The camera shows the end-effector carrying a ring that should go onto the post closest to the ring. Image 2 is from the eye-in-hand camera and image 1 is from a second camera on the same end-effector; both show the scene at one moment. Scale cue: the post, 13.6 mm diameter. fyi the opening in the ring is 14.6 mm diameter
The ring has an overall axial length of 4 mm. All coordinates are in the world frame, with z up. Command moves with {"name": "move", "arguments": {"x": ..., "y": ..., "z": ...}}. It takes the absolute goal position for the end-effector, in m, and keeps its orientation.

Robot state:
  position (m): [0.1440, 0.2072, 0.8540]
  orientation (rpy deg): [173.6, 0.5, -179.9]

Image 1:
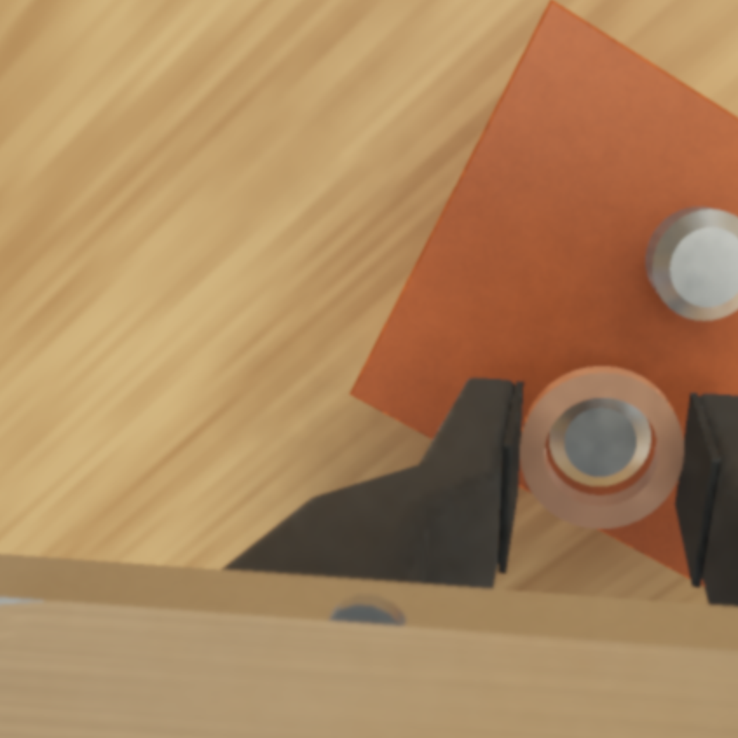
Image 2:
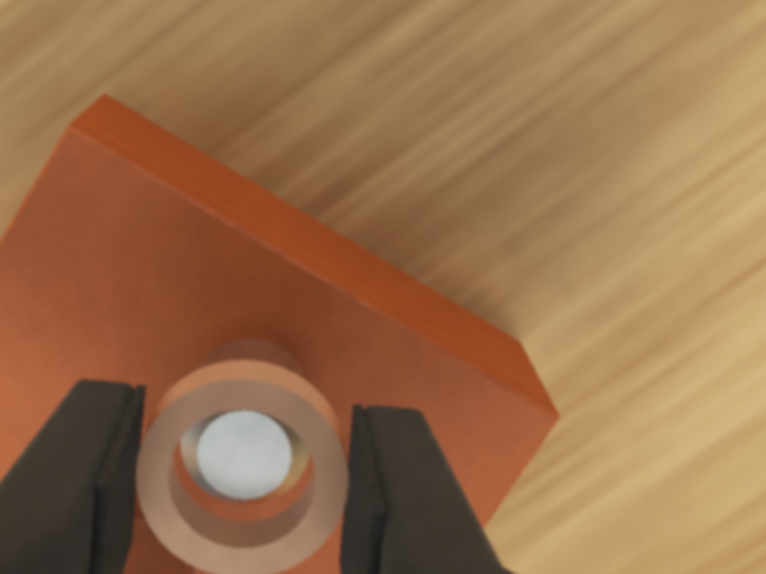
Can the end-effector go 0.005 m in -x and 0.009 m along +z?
{"name": "move", "arguments": {"x": 0.1390, "y": 0.2072, "z": 0.8630}}
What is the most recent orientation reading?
[173.6, 0.5, -179.9]
